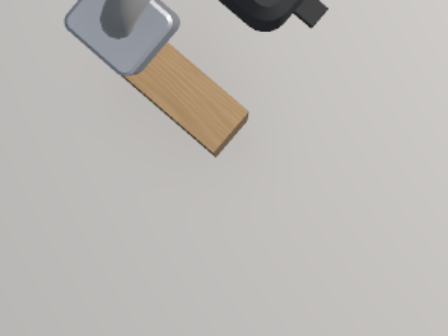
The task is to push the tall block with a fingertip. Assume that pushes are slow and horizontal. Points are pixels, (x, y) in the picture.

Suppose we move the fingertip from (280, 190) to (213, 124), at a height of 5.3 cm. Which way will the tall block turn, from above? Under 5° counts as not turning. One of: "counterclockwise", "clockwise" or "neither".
neither
